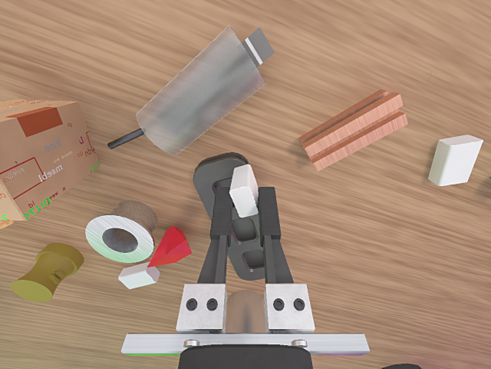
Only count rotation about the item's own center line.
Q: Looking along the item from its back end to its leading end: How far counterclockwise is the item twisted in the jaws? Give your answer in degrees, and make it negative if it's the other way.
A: 18
